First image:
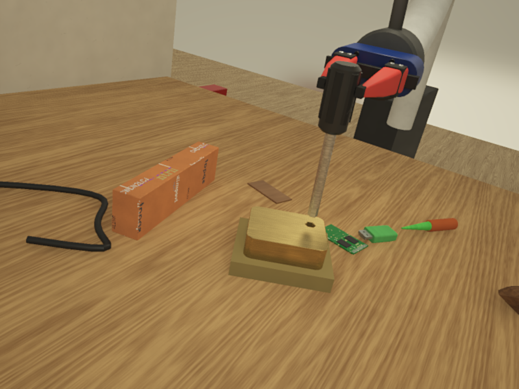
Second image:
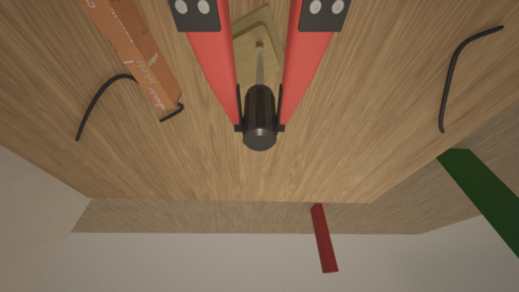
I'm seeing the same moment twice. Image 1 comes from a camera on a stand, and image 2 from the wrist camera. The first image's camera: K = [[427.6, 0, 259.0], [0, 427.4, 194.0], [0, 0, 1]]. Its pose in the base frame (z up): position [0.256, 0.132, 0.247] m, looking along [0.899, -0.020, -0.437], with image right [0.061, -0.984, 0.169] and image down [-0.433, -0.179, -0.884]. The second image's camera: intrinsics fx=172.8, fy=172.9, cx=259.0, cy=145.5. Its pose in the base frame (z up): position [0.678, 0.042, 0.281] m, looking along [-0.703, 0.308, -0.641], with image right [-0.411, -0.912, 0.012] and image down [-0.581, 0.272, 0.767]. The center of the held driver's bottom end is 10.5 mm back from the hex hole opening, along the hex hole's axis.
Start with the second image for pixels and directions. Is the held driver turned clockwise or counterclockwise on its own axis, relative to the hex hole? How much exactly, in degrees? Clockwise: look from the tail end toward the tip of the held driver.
Hard to tell from this view: somewhere between 14° clockwise and 14° counterclockwise. I'd look again from closer, or from another side.

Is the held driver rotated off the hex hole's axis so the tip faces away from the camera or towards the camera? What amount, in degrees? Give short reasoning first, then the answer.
Tip at (259, 50)
50 mm back along its center line: (259, 74)
If it were straight, that would be at (260, 71)
The difference has a component of 2.6 px away from the camera
At about 0.99 px/mm, that's 2.6 / 0.99 = 2.6 mm
Its tail end leans asin(2.6 / 50) = 3° that way, so its tip points towards the camera
Answer: towards, 3°

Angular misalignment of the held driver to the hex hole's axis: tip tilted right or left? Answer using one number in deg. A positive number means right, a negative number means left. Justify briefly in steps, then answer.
Tip at (259, 50)
50 mm back along its center line: (259, 74)
If it were straight, that would be at (260, 71)
The difference has a component of 0.7 px left
At about 1.02 px/mm, that's 0.7 / 1.02 = 0.7 mm
Its tail end leans asin(0.7 / 50) = 1° that way, so its tip points right
Answer: 1

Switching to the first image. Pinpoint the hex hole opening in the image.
(310, 224)

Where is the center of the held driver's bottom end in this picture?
(312, 215)

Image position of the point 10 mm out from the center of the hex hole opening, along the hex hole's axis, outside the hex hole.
(312, 215)

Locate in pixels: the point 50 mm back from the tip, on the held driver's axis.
(323, 166)

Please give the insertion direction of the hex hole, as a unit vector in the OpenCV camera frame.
[-0.17, 0.88, 0.44]

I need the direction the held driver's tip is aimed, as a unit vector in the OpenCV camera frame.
[-0.13, 0.87, 0.48]

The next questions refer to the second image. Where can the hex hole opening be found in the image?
(259, 45)

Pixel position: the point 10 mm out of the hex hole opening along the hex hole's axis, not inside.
(259, 48)

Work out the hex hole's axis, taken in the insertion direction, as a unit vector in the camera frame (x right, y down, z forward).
[-0.01, -0.77, 0.64]

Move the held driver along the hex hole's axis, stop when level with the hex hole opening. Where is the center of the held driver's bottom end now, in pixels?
(259, 46)

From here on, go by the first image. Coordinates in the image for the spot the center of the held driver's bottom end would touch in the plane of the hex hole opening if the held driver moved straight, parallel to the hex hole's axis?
(309, 225)

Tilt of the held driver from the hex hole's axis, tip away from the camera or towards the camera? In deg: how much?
away, 3°

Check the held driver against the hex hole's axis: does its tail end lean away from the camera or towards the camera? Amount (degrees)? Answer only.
towards, 3°
